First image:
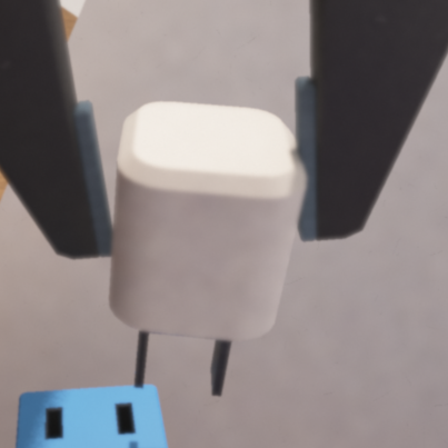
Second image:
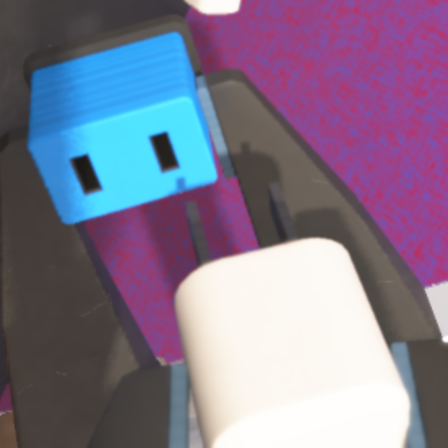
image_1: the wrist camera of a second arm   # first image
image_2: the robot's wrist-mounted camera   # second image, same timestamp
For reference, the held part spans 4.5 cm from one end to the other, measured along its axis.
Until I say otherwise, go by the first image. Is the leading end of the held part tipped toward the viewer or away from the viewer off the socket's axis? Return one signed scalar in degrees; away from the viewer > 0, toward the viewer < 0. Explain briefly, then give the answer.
If it were straight, the held part would be seen about 50° from end-on
It's seen about 46° from end-on
Its rear end leans 50 - 46 = 4° toward the viewer, so its leading end points away from the viewer
Answer: 4
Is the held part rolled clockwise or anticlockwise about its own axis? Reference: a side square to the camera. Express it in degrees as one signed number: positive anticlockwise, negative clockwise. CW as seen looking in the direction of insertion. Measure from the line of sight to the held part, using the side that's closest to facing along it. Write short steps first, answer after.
Across its leading end, its midline runs from (134, 375) to (220, 383)
Square to the camera, that would run from (135, 372) to (220, 386)
So it's rolled about 5° anticlockwise
Answer: 5
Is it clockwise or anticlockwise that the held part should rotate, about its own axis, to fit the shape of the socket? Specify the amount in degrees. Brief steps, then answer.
Across its leading end, its midline runs from (134, 375) to (220, 383)
Matched to the socket, that would run from (135, 380) to (219, 379)
So it's rolled about 9° clockwise
Answer: Anticlockwise, 9°
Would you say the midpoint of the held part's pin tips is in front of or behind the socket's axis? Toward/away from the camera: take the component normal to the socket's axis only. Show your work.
The first image: leading end at (177, 379), socket at (89, 420)
The second image: leading end at (232, 204), socket at (125, 163)
Let g be the gap along the axis, d the offset away from the first image's camera, and s the offset to the right in the first image
s ≈ 15.3 mm
In the first image it looks 5.6 mm out along the axis: 0.73 g + 0.68 d - 0.05 s = 5.6
In the second image it looks 7.6 mm out along the axis: 0.62 g - 0.77 d - 0.12 s = 7.6
Solving: g = 11.5 mm, d = -3.0 mm
Answer: In front
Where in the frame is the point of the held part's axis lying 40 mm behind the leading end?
(206, 167)
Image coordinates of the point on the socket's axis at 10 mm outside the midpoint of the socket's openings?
(87, 376)
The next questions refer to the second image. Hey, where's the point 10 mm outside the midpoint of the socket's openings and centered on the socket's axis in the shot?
(128, 205)
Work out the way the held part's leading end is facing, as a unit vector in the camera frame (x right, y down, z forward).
[-0.28, -0.56, 0.78]
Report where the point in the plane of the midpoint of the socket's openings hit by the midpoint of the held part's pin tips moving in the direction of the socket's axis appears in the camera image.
(223, 157)
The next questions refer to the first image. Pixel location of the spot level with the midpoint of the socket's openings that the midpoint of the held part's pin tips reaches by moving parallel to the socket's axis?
(176, 431)
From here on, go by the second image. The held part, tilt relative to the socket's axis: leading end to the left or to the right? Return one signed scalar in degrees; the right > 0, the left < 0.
-5
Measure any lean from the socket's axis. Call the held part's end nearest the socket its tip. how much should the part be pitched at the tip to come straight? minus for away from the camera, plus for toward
-5°
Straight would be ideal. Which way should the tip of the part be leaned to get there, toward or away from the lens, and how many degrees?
Away from the lens, 5°
